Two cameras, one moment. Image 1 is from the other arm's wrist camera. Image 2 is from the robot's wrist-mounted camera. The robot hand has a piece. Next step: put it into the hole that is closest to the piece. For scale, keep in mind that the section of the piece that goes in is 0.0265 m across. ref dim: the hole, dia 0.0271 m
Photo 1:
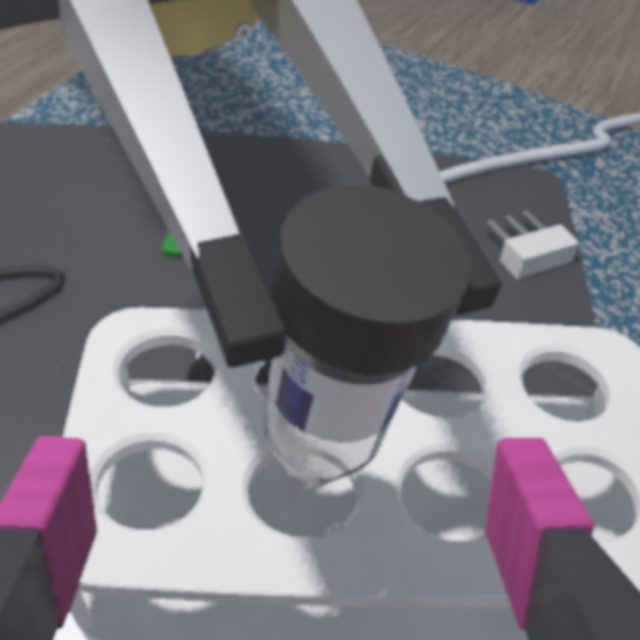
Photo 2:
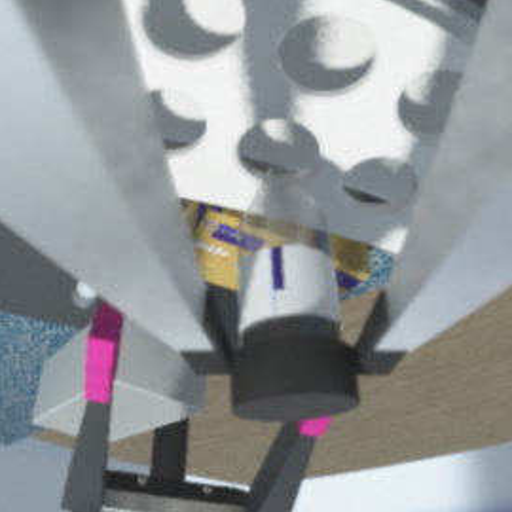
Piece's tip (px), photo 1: [306, 478]
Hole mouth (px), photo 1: [302, 486]
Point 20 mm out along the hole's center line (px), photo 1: [307, 436]
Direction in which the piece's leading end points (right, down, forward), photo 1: [-0.14, 0.58, 0.80]
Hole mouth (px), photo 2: [278, 155]
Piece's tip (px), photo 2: [278, 170]
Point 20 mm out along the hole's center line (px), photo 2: [277, 197]
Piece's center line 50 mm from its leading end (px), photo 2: [289, 312]
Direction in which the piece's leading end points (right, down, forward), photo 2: [-0.06, -0.95, 0.31]
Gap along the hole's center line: 5.6 mm
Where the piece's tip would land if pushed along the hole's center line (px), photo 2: [279, 159]
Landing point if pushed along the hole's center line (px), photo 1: [305, 492]
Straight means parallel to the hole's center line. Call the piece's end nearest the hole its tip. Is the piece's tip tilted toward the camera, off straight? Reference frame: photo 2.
Yes.
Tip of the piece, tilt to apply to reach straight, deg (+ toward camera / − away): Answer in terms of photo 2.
-6.6°
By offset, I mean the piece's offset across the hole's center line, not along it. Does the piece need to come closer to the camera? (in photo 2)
Yes.
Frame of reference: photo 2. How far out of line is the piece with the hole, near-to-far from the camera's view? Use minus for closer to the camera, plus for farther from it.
+1.7 mm
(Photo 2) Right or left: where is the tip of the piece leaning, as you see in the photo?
left
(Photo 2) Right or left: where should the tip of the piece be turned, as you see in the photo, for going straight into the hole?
right
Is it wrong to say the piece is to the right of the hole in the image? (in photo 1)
No
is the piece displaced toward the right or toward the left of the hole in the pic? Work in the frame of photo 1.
toward the right
